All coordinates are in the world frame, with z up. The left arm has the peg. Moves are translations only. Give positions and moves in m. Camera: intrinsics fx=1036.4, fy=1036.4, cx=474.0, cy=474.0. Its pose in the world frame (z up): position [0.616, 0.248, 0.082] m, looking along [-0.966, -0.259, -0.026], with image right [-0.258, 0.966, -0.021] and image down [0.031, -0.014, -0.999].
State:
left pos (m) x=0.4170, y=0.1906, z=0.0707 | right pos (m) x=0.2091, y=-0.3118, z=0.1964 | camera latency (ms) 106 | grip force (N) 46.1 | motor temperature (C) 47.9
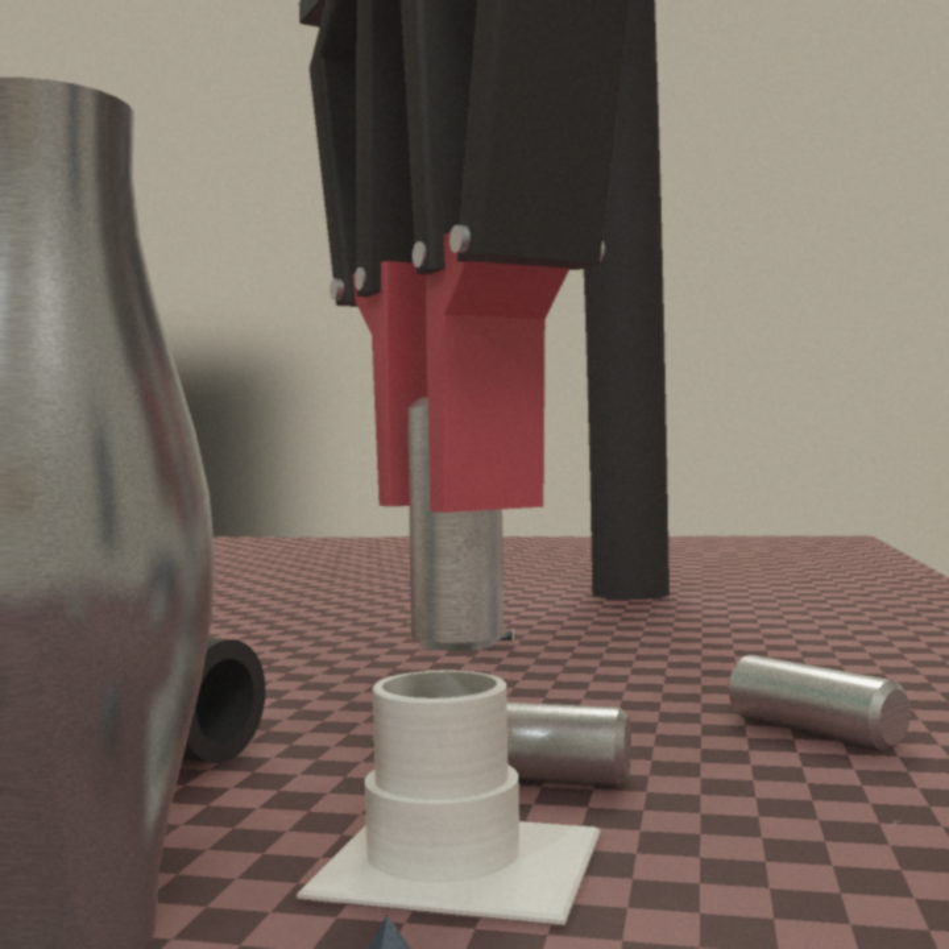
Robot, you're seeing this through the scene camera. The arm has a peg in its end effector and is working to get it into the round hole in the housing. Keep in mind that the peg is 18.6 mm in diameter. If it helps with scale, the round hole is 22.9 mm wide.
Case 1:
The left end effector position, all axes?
x=0.4170, y=0.1906, z=0.0707

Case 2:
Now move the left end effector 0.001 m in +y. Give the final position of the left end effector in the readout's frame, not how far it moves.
x=0.4170, y=0.1916, z=0.0707

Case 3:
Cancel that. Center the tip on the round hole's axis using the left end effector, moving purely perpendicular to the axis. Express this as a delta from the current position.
x=0.0027, y=-0.0031, z=0.0000
